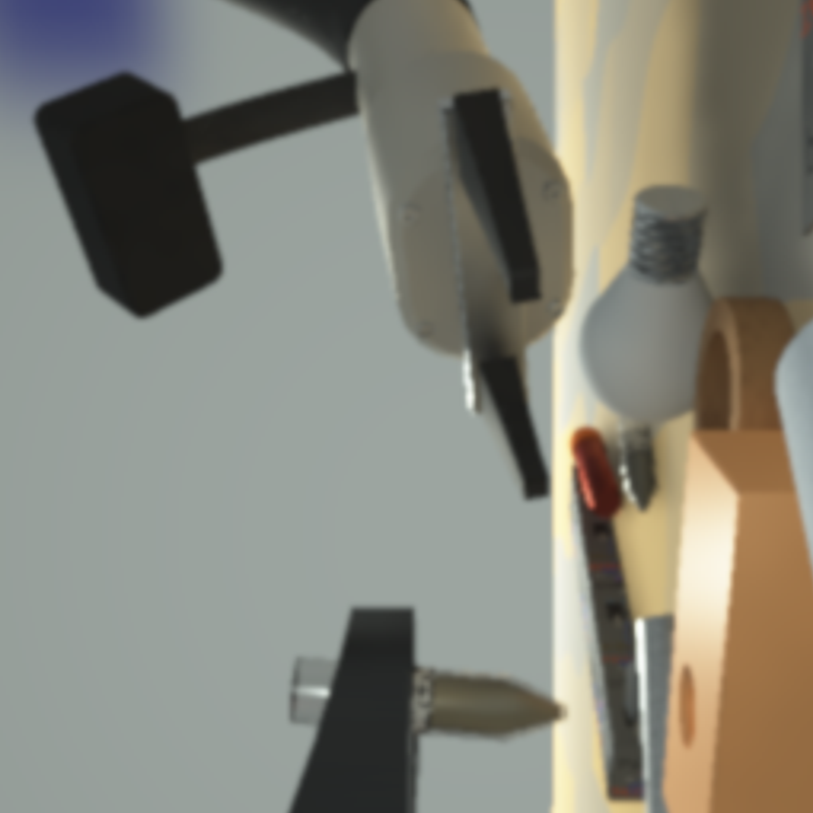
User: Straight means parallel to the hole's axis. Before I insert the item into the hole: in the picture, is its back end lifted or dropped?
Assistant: Lifted
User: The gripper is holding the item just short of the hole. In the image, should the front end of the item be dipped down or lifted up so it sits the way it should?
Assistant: up
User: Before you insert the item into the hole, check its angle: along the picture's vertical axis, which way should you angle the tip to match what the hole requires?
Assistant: Up
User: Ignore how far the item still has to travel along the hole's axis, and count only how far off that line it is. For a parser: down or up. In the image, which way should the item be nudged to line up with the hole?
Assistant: up
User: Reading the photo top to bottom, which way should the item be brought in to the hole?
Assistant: Toward the top
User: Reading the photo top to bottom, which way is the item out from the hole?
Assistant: Toward the bottom
